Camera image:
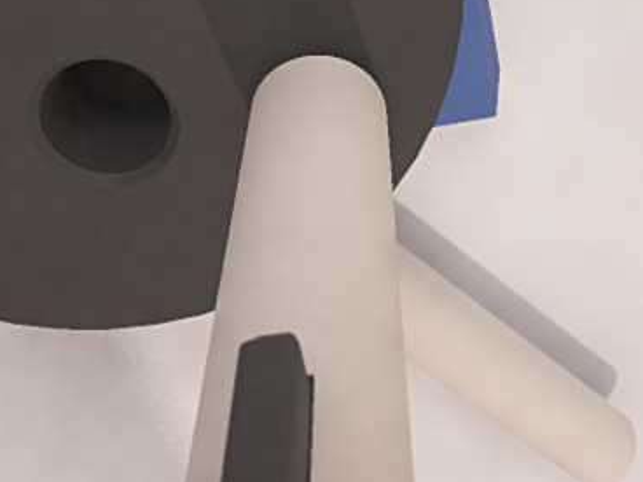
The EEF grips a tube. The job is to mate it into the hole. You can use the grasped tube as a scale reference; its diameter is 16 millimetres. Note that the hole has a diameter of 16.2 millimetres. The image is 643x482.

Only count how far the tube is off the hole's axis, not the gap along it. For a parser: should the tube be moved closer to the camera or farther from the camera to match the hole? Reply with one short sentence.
It should be moved farther from the camera.

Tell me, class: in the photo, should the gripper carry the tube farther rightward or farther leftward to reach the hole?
It should carry it farther leftward.

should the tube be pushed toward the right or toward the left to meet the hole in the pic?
toward the left

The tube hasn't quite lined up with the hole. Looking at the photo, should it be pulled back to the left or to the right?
It should be pulled back to the left.
